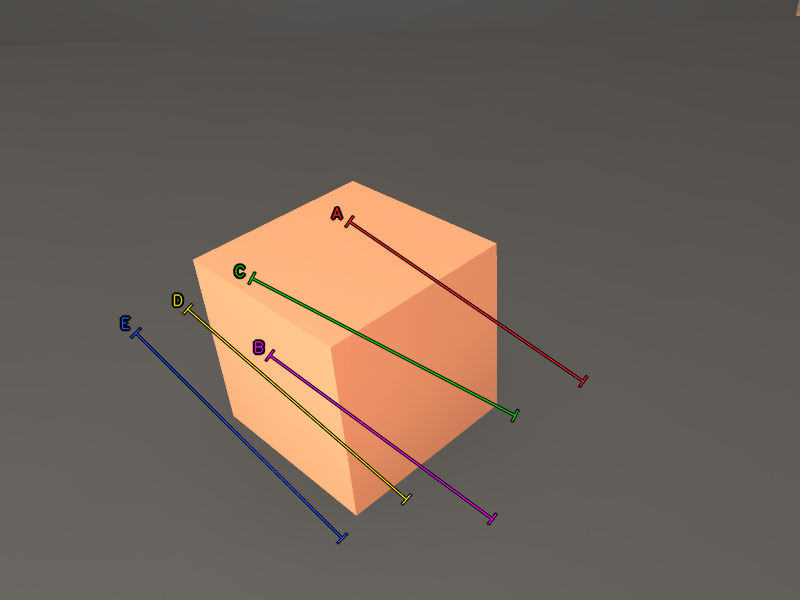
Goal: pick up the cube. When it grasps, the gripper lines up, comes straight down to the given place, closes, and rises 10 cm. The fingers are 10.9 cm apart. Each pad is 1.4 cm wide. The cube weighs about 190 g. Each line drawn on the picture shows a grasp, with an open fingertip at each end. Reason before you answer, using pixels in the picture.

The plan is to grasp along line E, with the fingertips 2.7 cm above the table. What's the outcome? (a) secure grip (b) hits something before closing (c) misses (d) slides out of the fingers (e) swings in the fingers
Open fingertips: (135, 332) and (342, 538)
Way in: clear.
Between the pads: nothing. They close 0.7 cm to the side of it.
Answer: c
